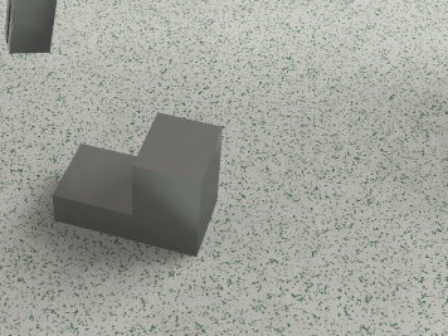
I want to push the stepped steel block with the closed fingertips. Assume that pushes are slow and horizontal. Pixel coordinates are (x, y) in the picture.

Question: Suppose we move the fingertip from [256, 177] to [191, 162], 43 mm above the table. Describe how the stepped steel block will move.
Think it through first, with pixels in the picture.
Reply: In the picture, it goes mostly left.
The center of mass is at [154, 186]. Projected to the push's height, it's at [155, 152].
The push's line passes through the center of mass.
Pushing left, through the center of mass, slides it with almost no turn.
Answer: It slides along with almost no turn.
